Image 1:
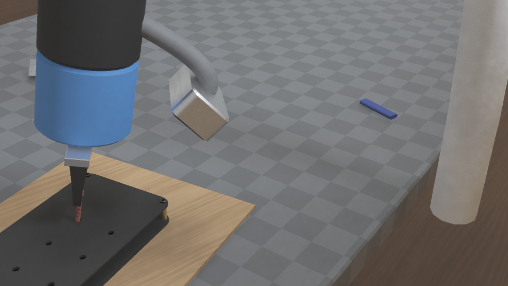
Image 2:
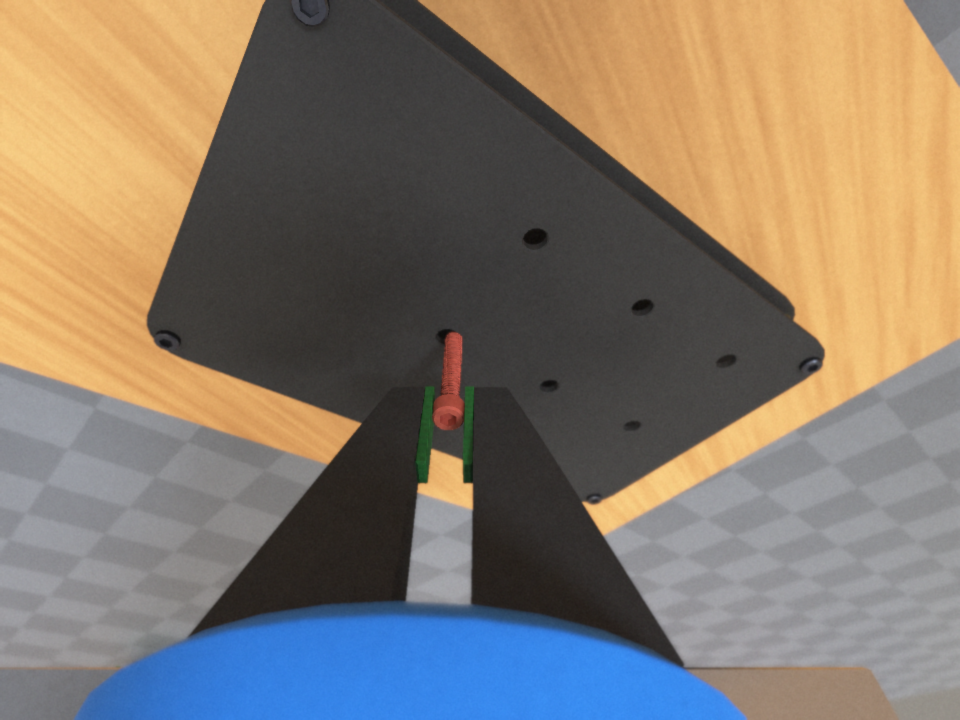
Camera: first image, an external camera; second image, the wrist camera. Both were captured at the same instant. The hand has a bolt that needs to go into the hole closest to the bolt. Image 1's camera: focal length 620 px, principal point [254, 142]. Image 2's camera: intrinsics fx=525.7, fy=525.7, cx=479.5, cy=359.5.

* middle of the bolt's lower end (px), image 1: [77, 220]
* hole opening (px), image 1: [77, 219]
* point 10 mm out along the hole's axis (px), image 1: [76, 209]
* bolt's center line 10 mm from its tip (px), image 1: [78, 209]
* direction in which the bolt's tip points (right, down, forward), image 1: [-0.18, 0.88, 0.43]
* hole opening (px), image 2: [446, 337]
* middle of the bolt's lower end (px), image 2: [454, 338]
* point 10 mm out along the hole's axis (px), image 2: [447, 368]
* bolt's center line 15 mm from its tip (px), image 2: [451, 378]
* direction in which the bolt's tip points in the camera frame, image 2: [0.00, -0.59, 0.81]
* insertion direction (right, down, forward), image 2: [-0.05, -0.72, 0.70]
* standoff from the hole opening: 0 mm
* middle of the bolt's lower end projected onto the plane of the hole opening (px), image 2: [454, 337]
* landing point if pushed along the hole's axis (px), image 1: [77, 221]
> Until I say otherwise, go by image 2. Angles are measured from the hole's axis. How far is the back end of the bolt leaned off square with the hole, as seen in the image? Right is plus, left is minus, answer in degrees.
-3°
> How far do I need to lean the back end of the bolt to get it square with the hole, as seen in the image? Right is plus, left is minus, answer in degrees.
3°
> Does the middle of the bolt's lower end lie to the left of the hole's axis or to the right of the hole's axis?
right
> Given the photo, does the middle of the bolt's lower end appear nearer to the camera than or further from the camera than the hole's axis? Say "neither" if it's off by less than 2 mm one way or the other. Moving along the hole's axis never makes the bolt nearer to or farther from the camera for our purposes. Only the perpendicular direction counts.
neither
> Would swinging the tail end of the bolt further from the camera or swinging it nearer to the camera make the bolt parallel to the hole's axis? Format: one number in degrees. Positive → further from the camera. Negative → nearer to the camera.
10
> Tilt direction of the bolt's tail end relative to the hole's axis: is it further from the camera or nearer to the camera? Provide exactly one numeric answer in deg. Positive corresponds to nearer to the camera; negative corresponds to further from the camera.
10
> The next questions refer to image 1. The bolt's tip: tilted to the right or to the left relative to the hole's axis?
left
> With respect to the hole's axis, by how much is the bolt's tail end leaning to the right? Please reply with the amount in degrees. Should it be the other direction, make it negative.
10
